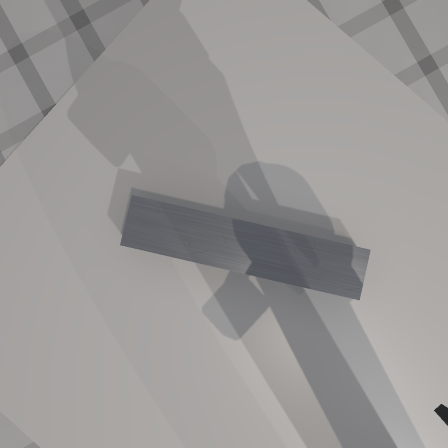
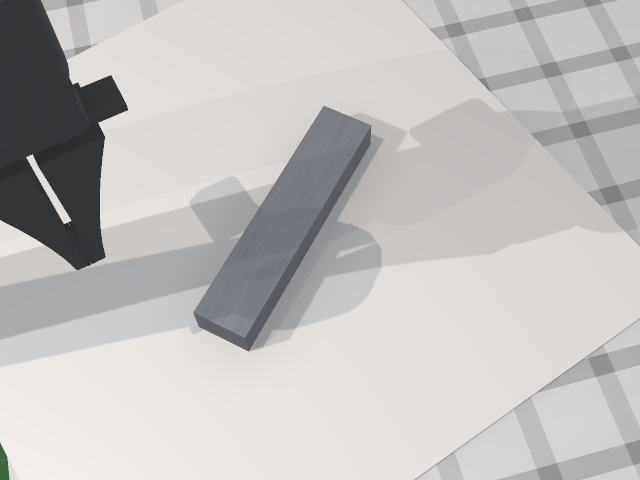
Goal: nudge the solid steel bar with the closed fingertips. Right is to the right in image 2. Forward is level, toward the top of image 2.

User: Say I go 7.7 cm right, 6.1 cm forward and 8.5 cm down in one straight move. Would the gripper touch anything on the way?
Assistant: Yes.
